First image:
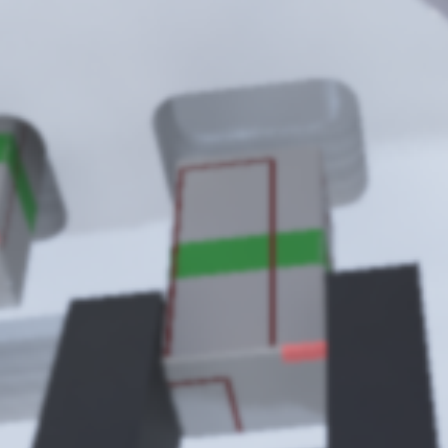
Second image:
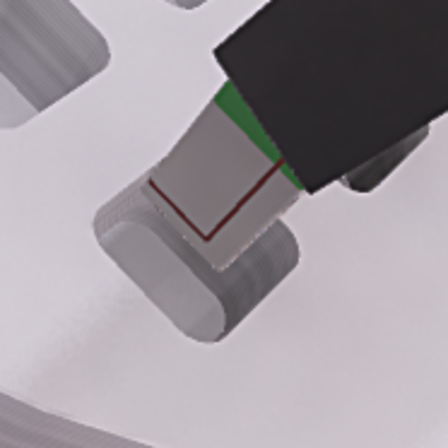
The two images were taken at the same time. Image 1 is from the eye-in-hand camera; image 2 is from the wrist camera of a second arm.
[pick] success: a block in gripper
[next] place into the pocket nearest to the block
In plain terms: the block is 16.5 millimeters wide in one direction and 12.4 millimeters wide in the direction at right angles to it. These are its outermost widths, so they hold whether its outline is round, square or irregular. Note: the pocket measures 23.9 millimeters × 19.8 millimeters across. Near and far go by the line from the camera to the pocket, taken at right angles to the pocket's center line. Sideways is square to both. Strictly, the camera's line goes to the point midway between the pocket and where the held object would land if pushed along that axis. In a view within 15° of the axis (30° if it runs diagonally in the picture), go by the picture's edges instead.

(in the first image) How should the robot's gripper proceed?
It's lined up and straight, so guide it straight in.
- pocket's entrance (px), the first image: [262, 152]
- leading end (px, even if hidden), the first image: [256, 190]
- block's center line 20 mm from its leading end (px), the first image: [254, 315]
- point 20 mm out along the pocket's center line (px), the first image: [264, 272]
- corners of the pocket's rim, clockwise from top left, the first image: [144, 97], [355, 73], [372, 204], [177, 226]
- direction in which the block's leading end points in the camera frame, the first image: [-0.05, -0.66, 0.75]
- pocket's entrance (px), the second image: [200, 238]
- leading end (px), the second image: [217, 199]
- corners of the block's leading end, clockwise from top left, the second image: [141, 192], [217, 132], [287, 205], [216, 271]
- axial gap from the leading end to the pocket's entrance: 5 mm
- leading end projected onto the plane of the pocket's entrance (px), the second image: [194, 223]
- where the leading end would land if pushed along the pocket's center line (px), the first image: [256, 165]
